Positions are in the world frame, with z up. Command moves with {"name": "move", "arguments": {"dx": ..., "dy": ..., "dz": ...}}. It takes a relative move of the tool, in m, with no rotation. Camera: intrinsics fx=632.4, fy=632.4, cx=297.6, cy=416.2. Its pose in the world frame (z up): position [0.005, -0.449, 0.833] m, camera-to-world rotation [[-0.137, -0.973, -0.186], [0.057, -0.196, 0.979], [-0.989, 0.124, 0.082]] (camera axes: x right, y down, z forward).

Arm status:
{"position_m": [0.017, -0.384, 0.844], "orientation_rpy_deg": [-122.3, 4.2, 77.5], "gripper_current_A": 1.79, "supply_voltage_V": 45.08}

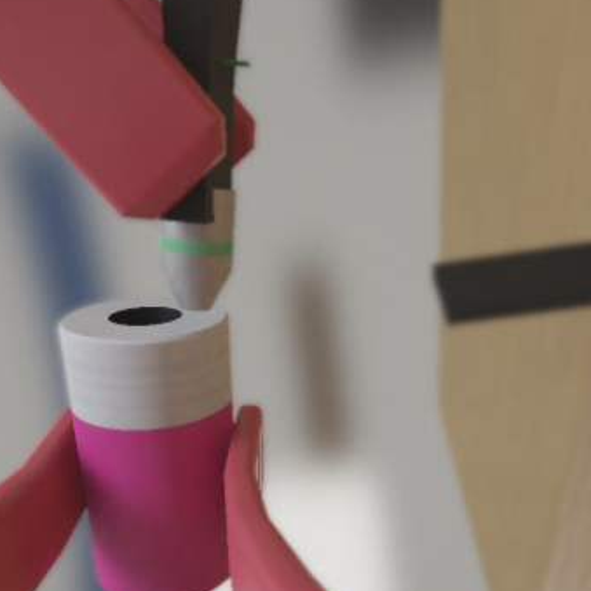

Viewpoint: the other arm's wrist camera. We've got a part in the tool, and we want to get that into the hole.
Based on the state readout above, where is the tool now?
[0.017, -0.384, 0.844]
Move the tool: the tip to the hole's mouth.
{"name": "move", "arguments": {"dx": 0.000, "dy": 0.006, "dz": 0.007}}
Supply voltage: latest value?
45.08 V
